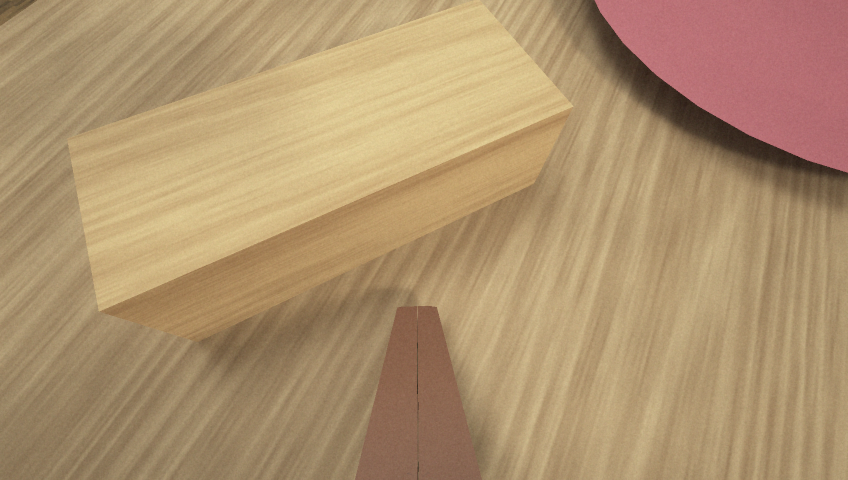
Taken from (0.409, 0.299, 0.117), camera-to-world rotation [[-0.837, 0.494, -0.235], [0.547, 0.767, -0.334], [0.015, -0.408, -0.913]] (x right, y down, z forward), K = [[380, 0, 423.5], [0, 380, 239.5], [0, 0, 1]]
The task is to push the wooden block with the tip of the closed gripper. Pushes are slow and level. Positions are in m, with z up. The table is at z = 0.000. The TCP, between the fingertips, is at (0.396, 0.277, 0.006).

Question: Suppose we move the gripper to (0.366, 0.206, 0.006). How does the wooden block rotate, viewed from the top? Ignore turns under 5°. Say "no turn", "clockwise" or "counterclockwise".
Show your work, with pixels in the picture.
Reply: The push goes from (417, 315) to (381, 114).
In the picture, it goes mostly up.
The center of mass is at (342, 165). Projected to the push's height, it's at (349, 188).
The push's line passes right of the center of mass.
Pushing up, right of the center of mass, turns it counterclockwise.
Answer: counterclockwise
